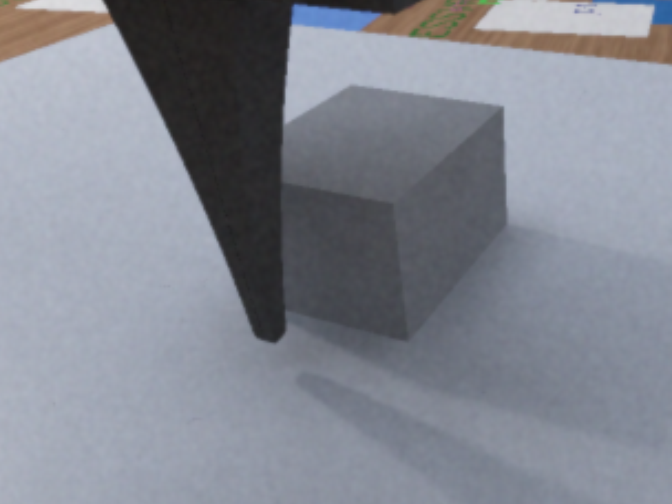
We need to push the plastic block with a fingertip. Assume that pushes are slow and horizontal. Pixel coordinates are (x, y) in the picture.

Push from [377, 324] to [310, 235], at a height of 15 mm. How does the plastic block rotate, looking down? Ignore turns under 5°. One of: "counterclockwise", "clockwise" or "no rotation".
clockwise
